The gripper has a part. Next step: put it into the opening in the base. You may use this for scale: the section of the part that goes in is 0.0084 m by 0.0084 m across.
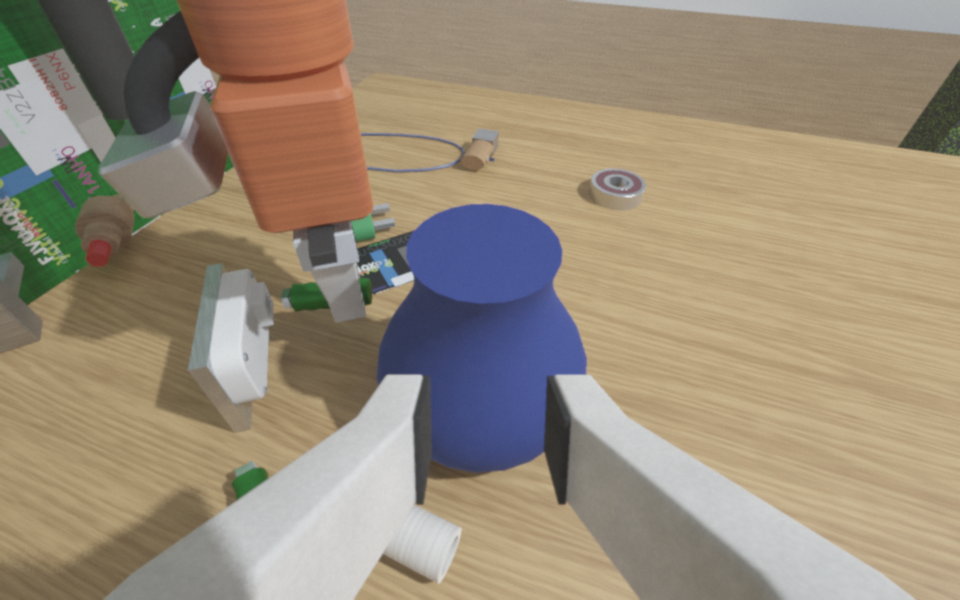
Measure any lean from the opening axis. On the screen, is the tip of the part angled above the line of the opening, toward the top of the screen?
Yes
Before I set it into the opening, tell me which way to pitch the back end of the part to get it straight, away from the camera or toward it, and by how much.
Away from the camera by 10°
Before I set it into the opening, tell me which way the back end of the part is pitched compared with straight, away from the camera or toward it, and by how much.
Toward the camera by 10°
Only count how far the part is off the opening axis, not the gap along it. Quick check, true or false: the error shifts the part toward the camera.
False
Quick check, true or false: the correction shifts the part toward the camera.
True
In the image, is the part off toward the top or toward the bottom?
Top
